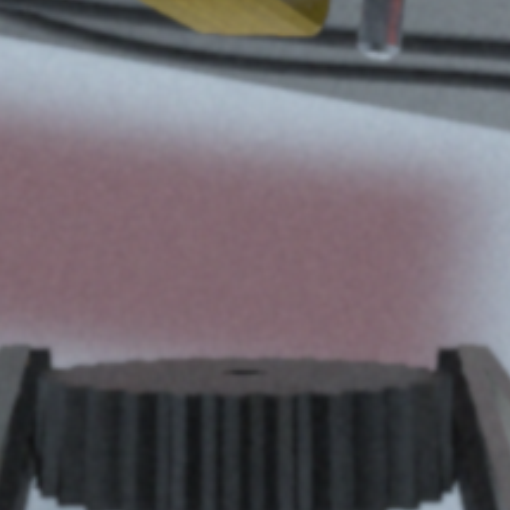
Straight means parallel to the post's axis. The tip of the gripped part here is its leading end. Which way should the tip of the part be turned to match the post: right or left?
Right

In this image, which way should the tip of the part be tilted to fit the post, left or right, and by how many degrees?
Right, 8 degrees

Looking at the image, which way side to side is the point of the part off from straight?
Left

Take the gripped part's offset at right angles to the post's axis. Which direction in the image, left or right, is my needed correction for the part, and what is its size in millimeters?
Right, 10.7 mm

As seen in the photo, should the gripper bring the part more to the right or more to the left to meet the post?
It should bring it more to the right.

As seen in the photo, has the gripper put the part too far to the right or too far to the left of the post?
It has put it too far to the left.
